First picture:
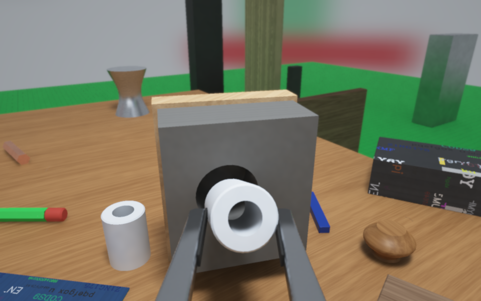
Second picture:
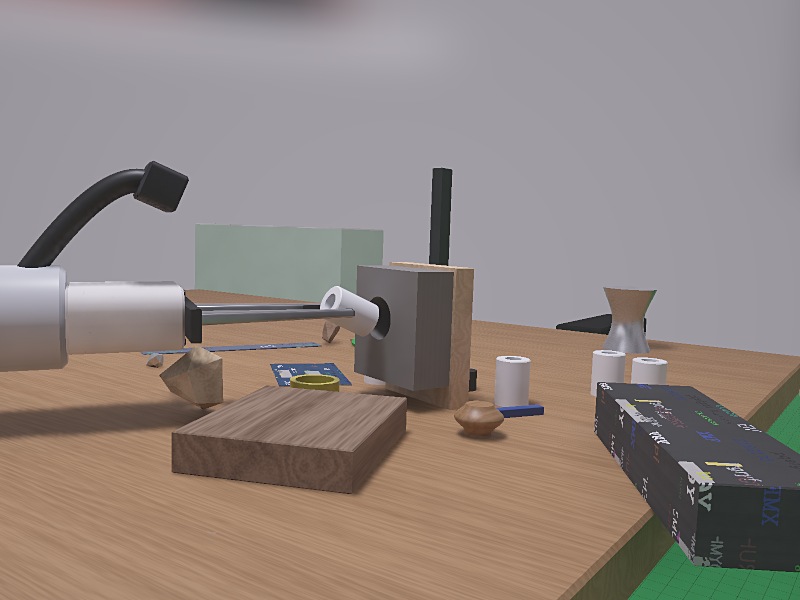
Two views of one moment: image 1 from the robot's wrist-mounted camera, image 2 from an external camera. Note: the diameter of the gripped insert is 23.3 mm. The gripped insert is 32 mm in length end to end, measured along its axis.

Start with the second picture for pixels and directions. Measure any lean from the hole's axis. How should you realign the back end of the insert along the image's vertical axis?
Tilt it down
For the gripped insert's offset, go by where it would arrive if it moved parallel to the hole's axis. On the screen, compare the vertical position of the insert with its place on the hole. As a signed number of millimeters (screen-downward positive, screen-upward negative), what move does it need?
-1.2 mm
